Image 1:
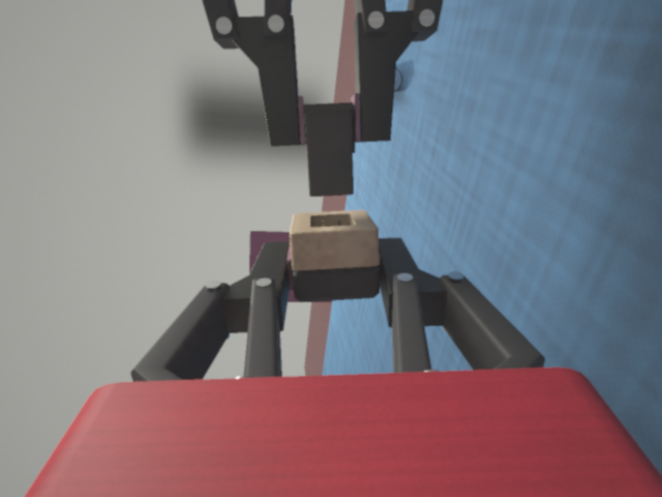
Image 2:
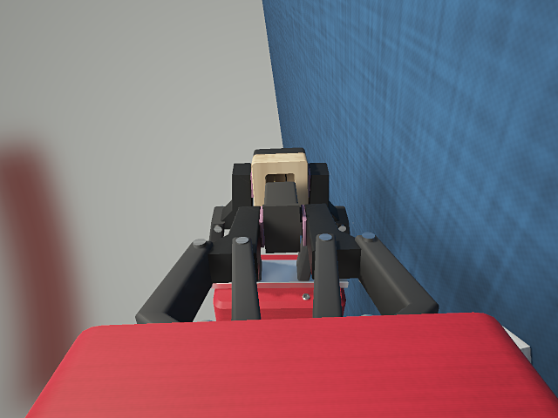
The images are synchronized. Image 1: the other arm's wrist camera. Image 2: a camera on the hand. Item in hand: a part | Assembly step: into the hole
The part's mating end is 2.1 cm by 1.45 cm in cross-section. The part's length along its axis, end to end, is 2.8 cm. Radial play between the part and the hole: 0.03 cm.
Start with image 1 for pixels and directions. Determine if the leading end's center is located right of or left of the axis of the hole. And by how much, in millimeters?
0.0 mm
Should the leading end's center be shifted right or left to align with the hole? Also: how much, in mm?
0.0 mm
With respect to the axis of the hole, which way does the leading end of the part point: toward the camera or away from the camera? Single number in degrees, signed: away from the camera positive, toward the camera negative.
0
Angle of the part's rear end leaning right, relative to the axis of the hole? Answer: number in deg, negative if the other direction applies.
0
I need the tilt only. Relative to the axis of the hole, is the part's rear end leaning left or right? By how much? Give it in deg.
0°
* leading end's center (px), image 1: (330,191)
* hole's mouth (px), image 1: (331,219)
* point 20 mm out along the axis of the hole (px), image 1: (329,161)
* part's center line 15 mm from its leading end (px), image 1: (328,147)
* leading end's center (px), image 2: (281,201)
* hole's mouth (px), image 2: (280,193)
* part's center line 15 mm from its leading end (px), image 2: (281,215)
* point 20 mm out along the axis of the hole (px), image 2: (281,210)
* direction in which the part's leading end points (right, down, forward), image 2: [-0.01, -0.44, 0.90]
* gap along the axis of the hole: 9.9 mm
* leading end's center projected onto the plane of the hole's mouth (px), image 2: (280,193)
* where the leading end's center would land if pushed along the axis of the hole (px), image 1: (331,219)
